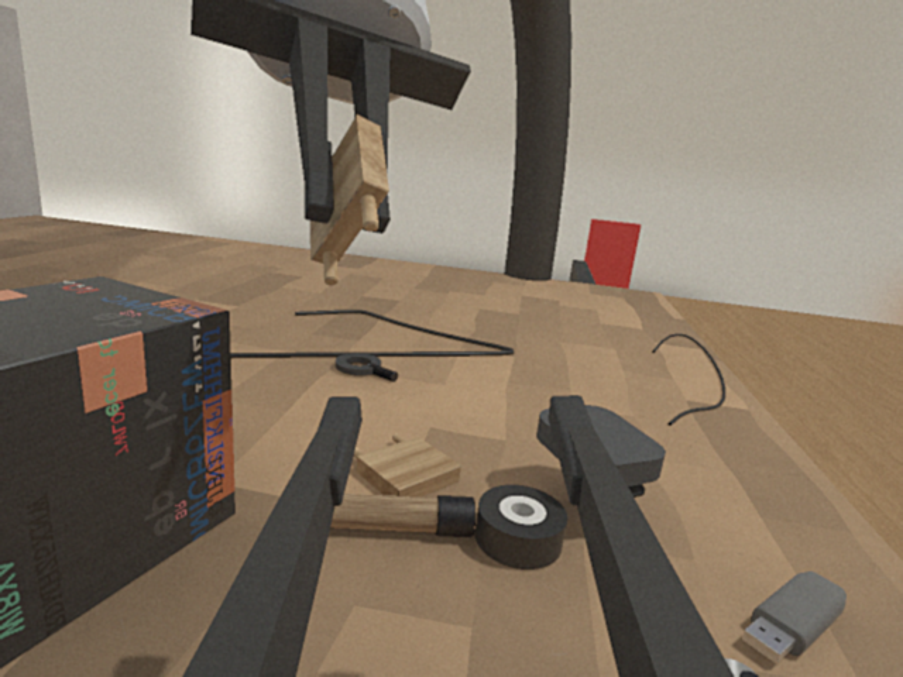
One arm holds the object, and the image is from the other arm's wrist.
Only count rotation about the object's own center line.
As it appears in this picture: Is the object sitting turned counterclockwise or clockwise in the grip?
clockwise
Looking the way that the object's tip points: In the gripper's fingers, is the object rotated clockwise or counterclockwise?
counterclockwise
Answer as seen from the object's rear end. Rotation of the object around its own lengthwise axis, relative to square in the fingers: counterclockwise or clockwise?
counterclockwise
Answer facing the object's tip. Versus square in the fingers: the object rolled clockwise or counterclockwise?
clockwise
